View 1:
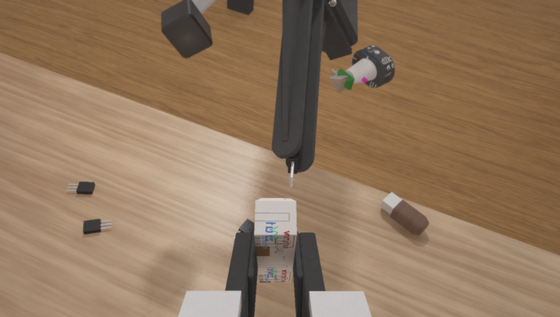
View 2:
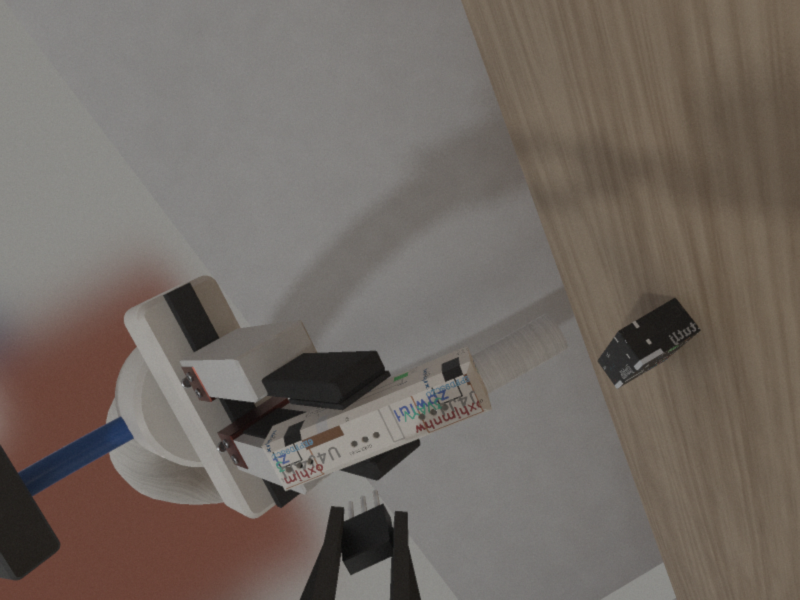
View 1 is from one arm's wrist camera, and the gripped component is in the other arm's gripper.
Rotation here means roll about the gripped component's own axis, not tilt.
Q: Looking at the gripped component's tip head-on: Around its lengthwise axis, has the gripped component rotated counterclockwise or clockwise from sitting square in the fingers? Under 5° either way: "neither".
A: Clockwise

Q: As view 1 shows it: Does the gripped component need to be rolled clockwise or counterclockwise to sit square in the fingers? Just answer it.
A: Counterclockwise

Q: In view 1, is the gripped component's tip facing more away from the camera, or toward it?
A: Toward

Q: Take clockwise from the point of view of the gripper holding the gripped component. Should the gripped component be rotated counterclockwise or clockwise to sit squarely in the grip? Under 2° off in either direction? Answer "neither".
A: Clockwise
